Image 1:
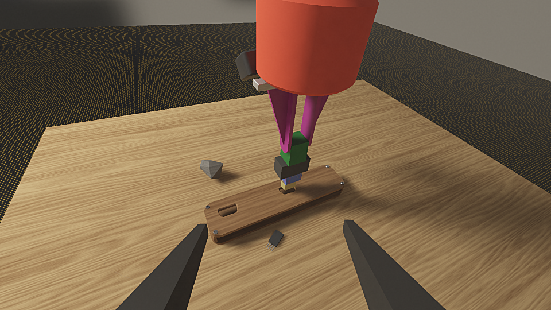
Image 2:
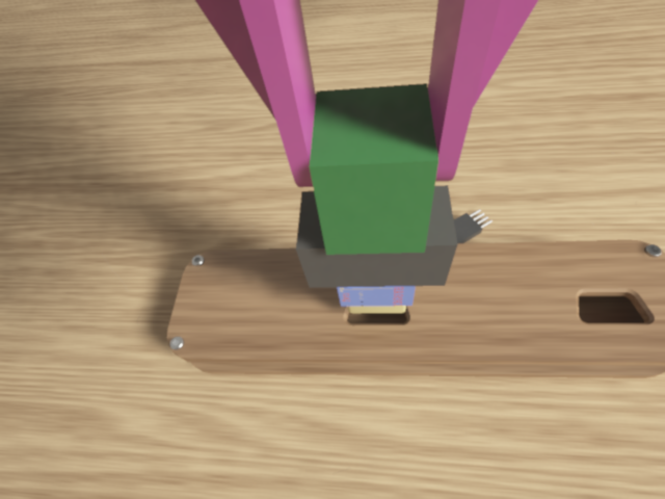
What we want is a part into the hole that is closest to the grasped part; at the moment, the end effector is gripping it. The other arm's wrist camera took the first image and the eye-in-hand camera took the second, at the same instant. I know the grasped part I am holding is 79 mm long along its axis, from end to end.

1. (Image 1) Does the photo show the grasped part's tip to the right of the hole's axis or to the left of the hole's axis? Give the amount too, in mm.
0 mm
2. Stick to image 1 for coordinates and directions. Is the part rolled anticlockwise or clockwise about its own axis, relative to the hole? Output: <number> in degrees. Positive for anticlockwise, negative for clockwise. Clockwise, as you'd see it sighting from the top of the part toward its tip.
0
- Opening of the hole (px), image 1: (288, 188)
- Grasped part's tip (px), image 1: (288, 186)
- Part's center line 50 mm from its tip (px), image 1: (292, 158)
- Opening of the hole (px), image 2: (376, 307)
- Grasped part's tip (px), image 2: (376, 301)
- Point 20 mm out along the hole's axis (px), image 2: (375, 283)
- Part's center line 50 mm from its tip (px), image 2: (374, 217)
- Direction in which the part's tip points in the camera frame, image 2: [0.11, 0.53, 0.84]
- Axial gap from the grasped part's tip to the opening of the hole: 6 mm
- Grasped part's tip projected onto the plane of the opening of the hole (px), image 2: (376, 307)
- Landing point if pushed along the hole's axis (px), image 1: (288, 188)
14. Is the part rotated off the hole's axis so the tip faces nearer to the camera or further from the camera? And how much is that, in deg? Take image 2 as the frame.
0°
